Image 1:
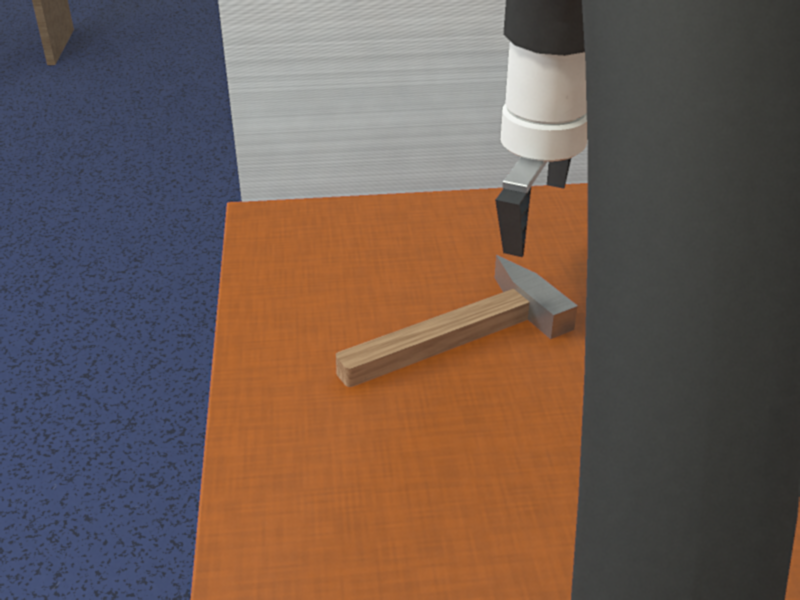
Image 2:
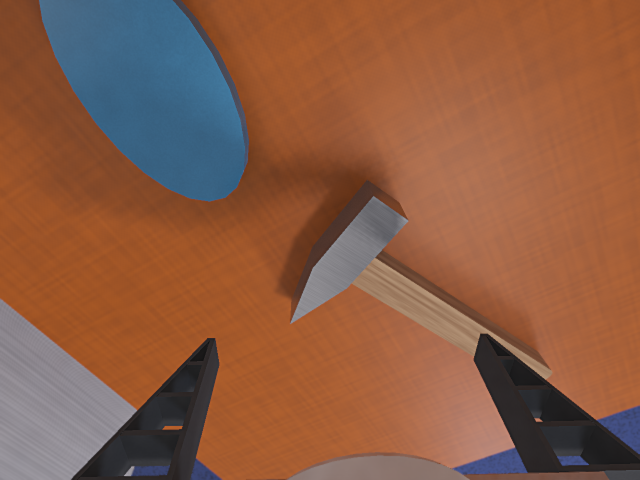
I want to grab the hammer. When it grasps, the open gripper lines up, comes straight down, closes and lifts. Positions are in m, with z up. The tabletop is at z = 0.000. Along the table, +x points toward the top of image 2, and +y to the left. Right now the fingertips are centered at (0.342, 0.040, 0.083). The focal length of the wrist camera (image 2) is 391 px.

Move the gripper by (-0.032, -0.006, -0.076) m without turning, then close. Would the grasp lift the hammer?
No.

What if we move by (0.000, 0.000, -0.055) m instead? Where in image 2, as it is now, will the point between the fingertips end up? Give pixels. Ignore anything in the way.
(338, 274)

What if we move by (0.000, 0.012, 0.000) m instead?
(318, 349)

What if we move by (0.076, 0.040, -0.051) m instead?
(252, 134)

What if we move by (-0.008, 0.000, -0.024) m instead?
(343, 325)

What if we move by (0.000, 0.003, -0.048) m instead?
(334, 282)

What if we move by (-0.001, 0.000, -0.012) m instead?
(345, 331)

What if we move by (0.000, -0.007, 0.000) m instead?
(364, 348)

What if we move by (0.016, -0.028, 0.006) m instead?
(425, 328)
